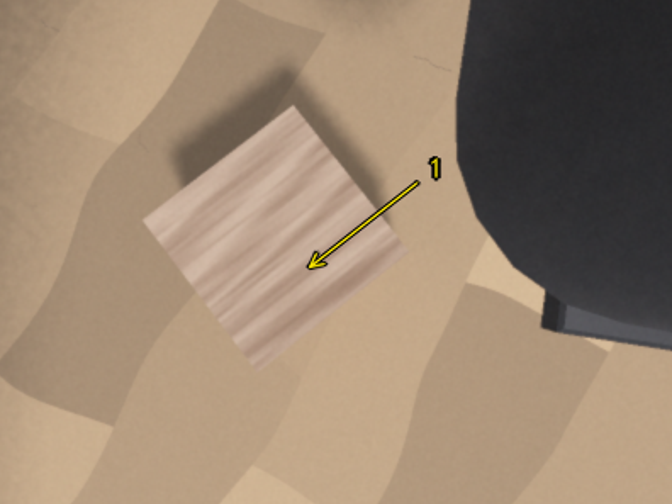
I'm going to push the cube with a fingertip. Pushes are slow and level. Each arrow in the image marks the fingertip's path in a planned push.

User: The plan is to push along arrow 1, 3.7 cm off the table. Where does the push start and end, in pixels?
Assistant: From (417, 182) to (310, 266)

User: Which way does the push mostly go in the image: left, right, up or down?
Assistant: left

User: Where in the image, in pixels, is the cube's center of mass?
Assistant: (288, 241)

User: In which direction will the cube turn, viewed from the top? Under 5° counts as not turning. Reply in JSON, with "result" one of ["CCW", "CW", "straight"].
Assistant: {"result": "CW"}
